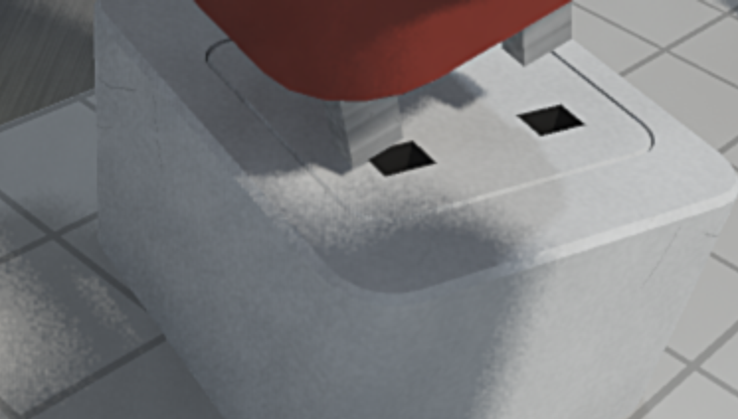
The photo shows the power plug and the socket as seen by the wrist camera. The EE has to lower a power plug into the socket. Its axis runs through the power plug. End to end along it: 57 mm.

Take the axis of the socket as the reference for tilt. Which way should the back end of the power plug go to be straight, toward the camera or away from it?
Away from the camera, by 14°.
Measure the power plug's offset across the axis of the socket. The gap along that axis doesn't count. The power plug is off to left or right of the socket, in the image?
Left
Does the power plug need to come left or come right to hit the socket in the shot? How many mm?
Right, 3.9 mm
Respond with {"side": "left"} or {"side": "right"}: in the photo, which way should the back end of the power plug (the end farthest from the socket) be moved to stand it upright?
{"side": "right"}
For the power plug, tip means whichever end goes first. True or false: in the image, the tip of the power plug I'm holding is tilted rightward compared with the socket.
True
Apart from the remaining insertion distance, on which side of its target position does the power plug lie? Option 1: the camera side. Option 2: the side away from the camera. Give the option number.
1
